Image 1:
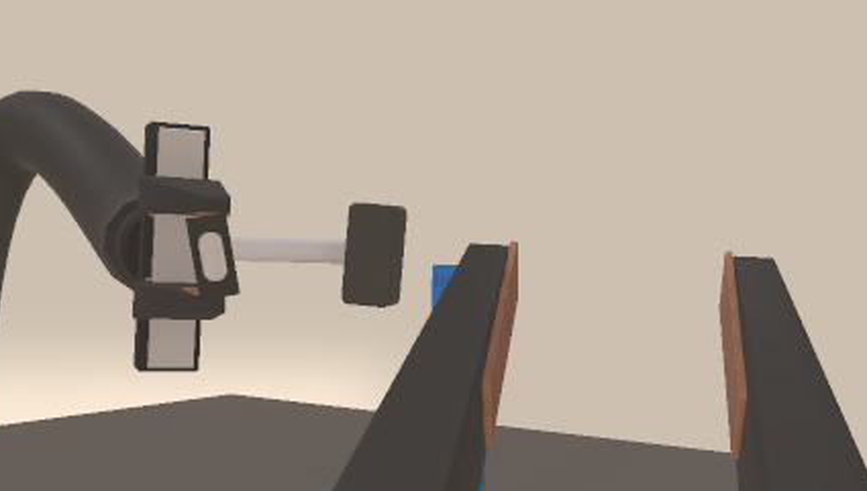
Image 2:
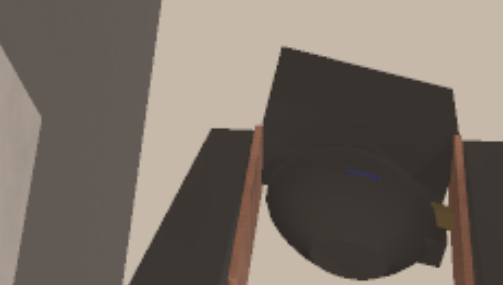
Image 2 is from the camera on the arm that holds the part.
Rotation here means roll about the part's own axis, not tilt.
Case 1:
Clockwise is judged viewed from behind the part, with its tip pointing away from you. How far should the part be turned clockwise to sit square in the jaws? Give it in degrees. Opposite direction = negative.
-12

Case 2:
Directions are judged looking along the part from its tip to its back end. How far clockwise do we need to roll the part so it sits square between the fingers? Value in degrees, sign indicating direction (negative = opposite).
12
